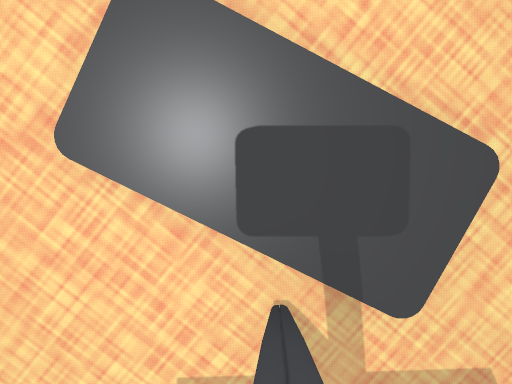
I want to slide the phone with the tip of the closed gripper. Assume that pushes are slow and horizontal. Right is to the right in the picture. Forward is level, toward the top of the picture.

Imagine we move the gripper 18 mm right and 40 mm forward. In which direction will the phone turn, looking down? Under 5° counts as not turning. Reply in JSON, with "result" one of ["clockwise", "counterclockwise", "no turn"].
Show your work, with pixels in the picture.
The push goes from (279, 308) to (324, 215).
In the picture, it goes mostly up.
The center of mass is at (278, 152).
The push's line passes right of the center of mass.
Pushing up, right of the center of mass, turns it counterclockwise.
Answer: {"result": "counterclockwise"}
